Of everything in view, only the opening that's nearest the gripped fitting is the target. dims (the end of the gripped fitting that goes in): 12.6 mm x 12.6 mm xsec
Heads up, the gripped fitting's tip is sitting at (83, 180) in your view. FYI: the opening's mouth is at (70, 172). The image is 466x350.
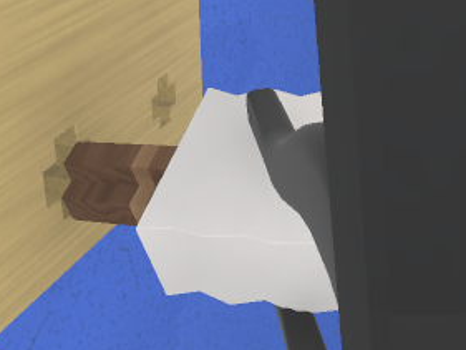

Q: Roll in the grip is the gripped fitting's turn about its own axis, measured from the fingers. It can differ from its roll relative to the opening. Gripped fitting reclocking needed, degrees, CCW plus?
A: -21°

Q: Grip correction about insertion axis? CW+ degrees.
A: +21°

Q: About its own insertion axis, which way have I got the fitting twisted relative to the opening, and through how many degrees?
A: Counterclockwise, through 21 degrees.

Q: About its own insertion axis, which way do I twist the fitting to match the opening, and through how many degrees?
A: Clockwise, through 21 degrees.

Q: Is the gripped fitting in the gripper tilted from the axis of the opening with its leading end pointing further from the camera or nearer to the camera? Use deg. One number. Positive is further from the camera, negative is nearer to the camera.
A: 3

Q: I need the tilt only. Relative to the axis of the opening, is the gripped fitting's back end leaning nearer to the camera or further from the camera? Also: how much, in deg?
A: 3° nearer

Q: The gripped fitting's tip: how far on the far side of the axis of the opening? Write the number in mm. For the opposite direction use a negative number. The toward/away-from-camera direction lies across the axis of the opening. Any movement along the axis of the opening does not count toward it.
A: 2.2

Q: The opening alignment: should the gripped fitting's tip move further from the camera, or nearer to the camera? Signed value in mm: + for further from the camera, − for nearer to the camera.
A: -2.2

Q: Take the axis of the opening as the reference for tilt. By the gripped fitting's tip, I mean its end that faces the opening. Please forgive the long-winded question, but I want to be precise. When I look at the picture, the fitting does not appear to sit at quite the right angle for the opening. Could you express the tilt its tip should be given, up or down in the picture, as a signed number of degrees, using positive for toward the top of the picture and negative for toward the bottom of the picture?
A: +5°

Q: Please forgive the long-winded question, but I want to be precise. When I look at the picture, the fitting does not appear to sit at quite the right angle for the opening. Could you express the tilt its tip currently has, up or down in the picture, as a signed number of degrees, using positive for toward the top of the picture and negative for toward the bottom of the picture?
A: -5°

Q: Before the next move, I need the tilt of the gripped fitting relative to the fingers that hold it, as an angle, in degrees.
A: 61

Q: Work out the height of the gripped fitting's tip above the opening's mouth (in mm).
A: 1.3

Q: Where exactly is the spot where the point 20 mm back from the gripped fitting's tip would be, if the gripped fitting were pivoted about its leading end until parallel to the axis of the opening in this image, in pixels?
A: (197, 200)

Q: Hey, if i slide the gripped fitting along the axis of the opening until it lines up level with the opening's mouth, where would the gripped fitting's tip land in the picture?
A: (76, 179)

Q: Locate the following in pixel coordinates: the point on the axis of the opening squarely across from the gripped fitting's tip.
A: (77, 173)
